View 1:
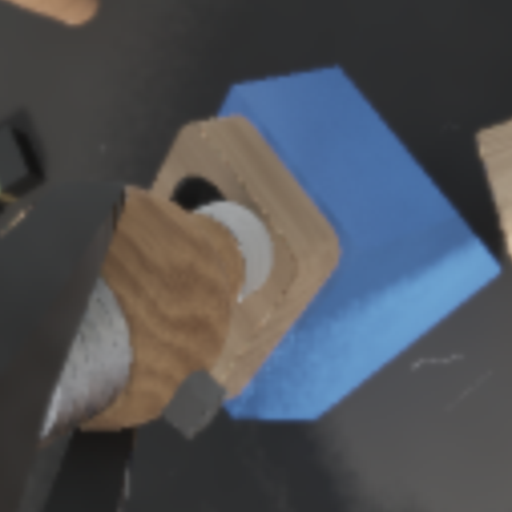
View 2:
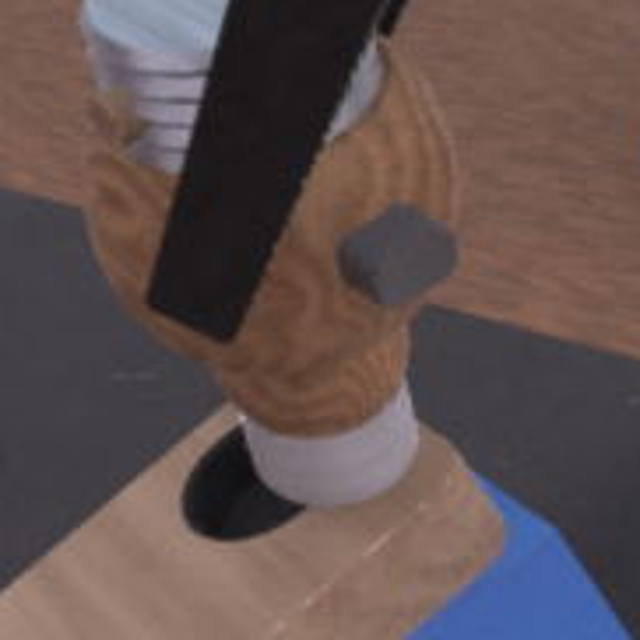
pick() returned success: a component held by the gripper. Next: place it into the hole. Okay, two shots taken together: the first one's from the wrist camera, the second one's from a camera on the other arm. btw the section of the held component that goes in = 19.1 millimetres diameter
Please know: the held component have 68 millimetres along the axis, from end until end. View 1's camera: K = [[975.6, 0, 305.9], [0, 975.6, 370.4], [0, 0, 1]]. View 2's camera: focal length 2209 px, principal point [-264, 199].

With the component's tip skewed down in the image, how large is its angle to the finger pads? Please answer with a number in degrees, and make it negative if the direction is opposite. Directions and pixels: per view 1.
5

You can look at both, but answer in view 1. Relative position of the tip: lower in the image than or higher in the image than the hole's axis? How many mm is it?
Lower, 5.8 mm

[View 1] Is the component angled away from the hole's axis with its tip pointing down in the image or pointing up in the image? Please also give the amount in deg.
Up, 4°

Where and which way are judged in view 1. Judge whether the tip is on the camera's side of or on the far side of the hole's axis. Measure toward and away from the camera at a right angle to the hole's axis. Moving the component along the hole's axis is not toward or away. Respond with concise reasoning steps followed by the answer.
View 1: tip at [232, 248], hole at [202, 227]
View 2: tip at [335, 450], hole at [260, 473]
Let g be the gap along the axis, d the offset away from view 1's camera, and s the offset downward in view 1
s ≈ 5.8 mm
In view 1 it looks -4.4 mm out along the axis: 0.79 g + 0.61 d - 0.01 s = -4.4
In view 2 it looks 8.7 mm across the axis (right is positive): -0.94 d - 0.35 s = 8.7
Solving: g = 3.3 mm, d = -11.4 mm
So: Camera's side

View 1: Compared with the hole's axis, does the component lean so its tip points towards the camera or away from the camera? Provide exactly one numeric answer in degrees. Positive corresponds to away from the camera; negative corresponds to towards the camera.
17

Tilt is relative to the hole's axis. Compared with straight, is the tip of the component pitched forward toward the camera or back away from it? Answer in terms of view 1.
The tip is pitched back away from the camera.

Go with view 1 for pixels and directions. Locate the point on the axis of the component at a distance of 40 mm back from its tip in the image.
[108, 307]

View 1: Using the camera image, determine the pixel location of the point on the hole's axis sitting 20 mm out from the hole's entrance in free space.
[124, 251]

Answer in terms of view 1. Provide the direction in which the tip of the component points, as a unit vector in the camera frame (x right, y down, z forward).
[0.44, -0.34, 0.83]

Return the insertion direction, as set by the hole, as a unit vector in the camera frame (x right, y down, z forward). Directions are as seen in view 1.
[0.69, -0.32, 0.65]

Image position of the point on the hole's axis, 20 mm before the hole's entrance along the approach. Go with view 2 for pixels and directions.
[177, 362]

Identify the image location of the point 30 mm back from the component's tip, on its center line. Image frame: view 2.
[286, 259]

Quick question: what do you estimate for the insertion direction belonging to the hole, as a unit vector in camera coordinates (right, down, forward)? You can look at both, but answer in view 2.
[0.59, 0.71, 0.38]

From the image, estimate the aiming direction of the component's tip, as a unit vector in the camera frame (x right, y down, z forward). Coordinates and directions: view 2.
[0.33, 0.77, 0.55]

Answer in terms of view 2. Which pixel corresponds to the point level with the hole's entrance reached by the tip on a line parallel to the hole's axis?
[349, 469]

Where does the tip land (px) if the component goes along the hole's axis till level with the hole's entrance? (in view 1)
[244, 244]
